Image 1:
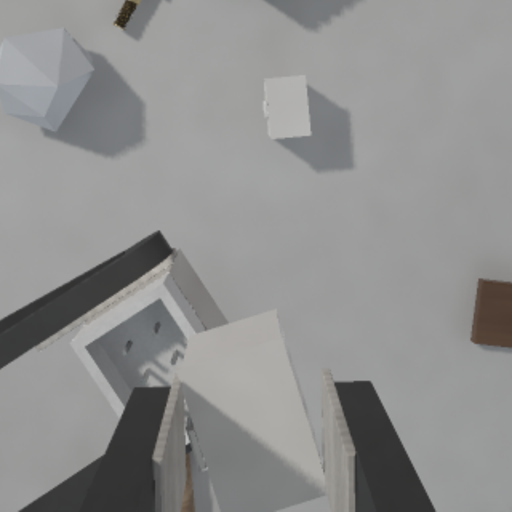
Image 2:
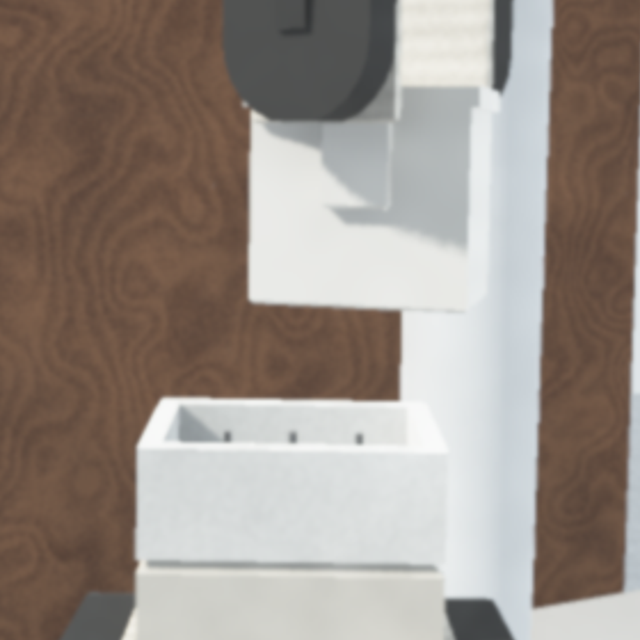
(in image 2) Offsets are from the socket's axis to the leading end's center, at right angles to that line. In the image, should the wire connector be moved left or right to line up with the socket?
Left
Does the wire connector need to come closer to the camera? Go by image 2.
Yes.
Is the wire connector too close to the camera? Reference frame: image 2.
No.
